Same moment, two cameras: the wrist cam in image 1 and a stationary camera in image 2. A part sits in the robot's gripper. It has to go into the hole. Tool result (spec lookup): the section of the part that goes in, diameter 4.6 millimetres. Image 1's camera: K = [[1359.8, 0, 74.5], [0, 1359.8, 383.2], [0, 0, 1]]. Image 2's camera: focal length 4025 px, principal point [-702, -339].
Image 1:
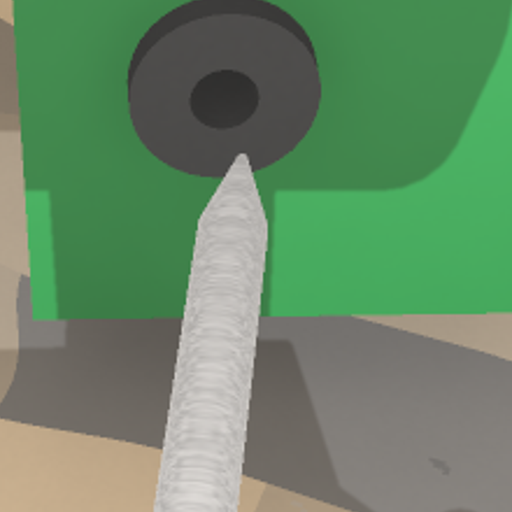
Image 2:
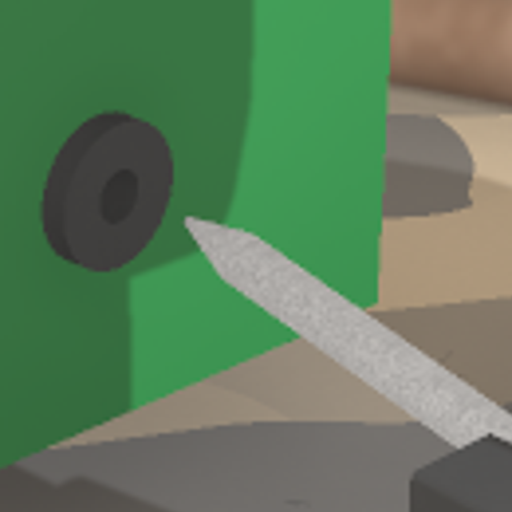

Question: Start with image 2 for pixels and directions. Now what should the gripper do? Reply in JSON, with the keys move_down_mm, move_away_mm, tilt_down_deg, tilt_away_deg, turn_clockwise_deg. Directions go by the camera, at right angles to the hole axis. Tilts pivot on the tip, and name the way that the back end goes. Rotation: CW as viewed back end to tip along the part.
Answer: {"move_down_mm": 0.4, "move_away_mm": -0.6, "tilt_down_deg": -10, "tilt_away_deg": 5, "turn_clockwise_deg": 0}
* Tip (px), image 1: [242, 157]
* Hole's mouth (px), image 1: [224, 99]
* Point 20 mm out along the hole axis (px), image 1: [246, 281]
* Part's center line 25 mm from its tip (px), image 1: [203, 450]
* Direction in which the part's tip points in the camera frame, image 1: [0.16, -0.77, 0.61]
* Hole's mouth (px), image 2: [119, 196]
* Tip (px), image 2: [186, 220]
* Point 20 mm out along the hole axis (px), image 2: [300, 272]
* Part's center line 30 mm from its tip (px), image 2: [427, 391]
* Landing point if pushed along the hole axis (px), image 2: [125, 194]
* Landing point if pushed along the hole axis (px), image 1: [234, 99]
